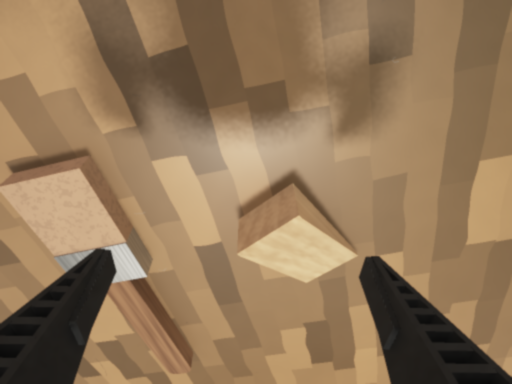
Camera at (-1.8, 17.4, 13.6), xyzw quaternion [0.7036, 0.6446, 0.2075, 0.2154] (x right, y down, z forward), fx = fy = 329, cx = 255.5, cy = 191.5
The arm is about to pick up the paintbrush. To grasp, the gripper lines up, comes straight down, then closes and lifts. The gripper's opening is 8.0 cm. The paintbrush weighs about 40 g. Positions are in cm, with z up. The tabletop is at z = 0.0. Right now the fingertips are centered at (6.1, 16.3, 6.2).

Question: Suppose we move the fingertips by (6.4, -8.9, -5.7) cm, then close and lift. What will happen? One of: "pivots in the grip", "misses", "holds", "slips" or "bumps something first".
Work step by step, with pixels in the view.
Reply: Open fingertips: (33, 275) and (172, 278)
Their height above the table: 0.5 cm
Way in: clear.
The fingers overlap it by 0.8 cm from their tips.
Width at the pads: 3.2 cm
Once gripped, the pads press on it about 15° from head-on.
Weight: about 40 g
Center of mass: (118, 275), 0.5 cm horizontally from the middle of where it's gripped
The pads can hold that.
Answer: holds
